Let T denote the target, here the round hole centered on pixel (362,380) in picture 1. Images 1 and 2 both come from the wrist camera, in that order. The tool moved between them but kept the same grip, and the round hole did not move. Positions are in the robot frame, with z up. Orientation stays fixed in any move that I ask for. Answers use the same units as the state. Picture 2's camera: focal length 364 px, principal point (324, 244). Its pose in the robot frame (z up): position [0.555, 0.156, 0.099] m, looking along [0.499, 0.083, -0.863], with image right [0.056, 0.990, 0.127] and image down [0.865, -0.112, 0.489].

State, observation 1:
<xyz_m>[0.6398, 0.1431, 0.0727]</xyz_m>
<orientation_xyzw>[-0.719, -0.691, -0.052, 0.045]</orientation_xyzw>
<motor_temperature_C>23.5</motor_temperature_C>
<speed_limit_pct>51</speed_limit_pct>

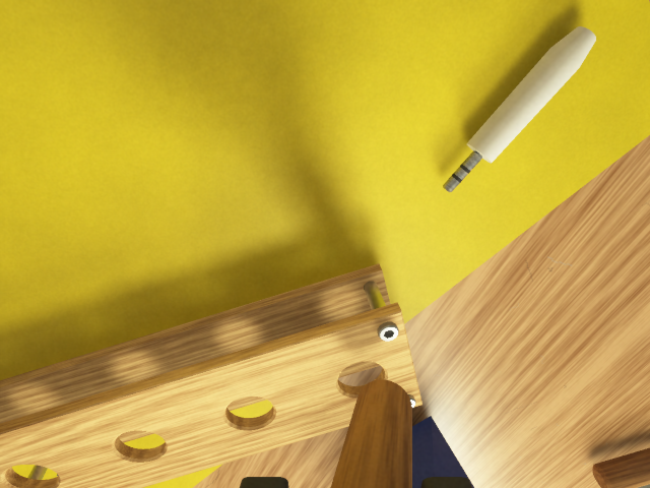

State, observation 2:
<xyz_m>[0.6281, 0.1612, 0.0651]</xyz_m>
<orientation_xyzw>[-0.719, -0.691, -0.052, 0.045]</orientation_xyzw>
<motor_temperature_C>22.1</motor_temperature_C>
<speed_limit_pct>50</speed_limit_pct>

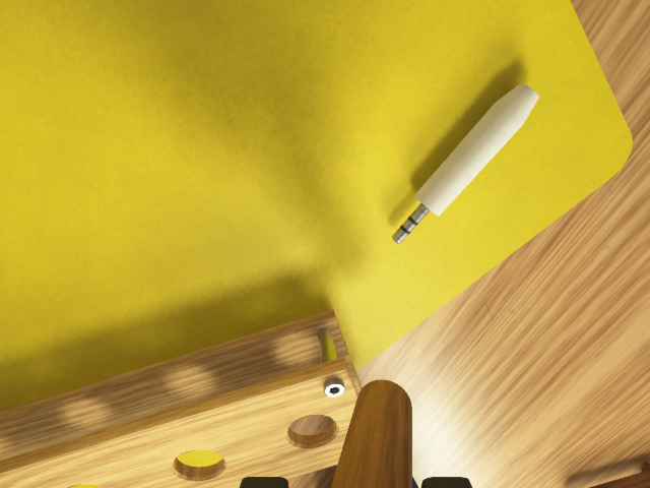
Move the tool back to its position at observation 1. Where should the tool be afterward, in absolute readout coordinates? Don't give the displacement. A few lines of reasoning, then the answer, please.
Now at [0.6281, 0.1612, 0.0651]
Move by [0.0117, -0.0181, 0.0076]
x: 0.6281 + 0.0117 = 0.6398
y: 0.1612 - 0.0181 = 0.1431
z: 0.0651 + 0.0076 = 0.0727
=> [0.6398, 0.1431, 0.0727]
